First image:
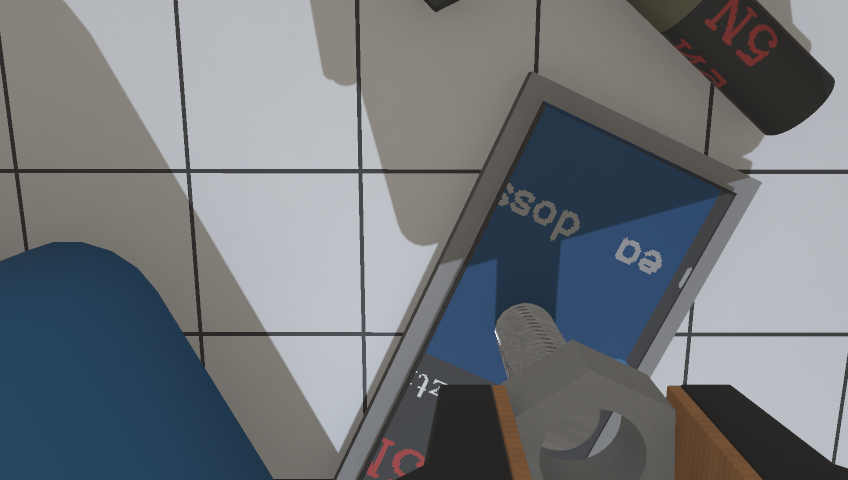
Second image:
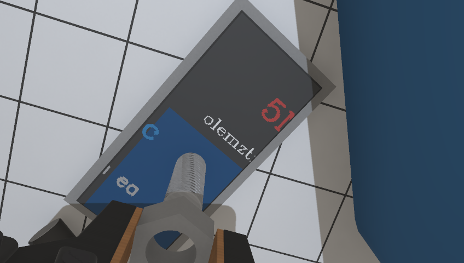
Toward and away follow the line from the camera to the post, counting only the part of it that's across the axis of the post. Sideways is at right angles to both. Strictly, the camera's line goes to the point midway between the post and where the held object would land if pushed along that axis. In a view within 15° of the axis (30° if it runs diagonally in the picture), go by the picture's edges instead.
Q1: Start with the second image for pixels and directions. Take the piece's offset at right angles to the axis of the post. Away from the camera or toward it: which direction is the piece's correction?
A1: Toward the camera.
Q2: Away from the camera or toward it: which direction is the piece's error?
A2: Away from the camera.
